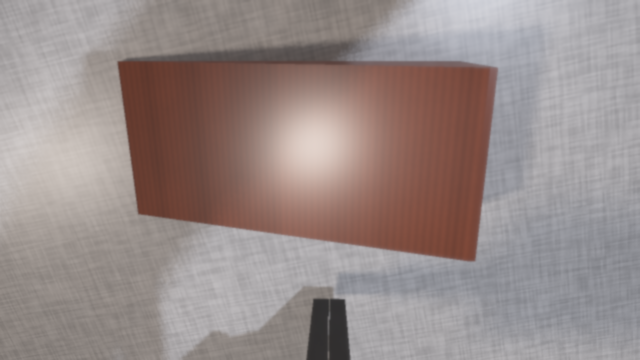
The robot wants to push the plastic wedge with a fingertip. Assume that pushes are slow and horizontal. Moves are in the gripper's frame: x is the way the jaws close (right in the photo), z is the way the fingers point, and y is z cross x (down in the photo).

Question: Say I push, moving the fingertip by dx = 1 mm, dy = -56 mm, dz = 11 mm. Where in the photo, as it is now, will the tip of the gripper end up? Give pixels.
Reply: (335, 156)

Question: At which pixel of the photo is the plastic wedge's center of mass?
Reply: (335, 149)

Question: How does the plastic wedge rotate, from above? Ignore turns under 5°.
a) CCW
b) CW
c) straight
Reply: c
